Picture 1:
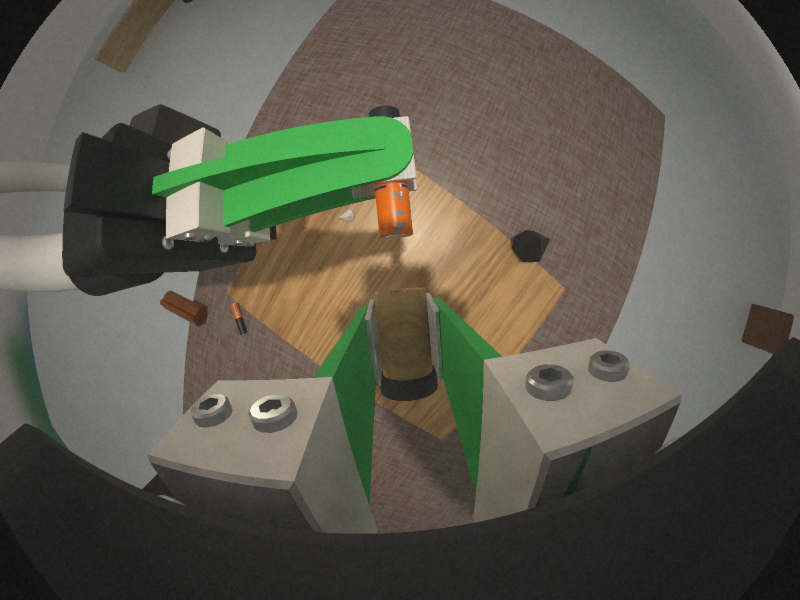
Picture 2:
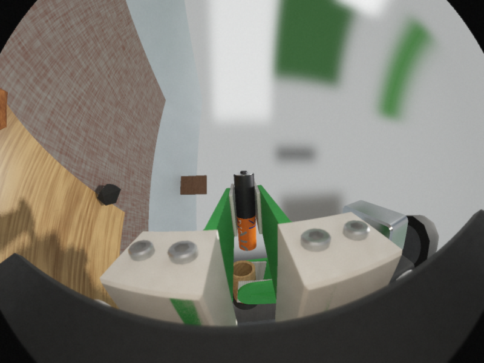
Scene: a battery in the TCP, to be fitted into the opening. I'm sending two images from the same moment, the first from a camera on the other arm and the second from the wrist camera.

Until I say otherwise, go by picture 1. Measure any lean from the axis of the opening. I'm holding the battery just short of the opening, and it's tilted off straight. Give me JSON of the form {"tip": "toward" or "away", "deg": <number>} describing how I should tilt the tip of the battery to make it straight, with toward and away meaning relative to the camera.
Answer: {"tip": "toward", "deg": 2}
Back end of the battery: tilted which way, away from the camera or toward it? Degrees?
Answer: Toward the camera, 2°
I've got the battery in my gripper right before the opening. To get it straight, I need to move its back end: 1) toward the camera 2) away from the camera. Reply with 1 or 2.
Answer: 2
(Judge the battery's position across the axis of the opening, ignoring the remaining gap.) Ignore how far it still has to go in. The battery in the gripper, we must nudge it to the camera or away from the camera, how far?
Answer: Away from the camera, 5 mm.
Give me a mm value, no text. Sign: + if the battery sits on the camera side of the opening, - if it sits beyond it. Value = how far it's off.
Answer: 5
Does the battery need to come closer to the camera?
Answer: No.
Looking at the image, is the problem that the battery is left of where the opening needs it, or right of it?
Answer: It's right of it.
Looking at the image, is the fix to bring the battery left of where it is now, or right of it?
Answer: The fix is to bring it left.
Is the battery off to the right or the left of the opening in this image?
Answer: The right
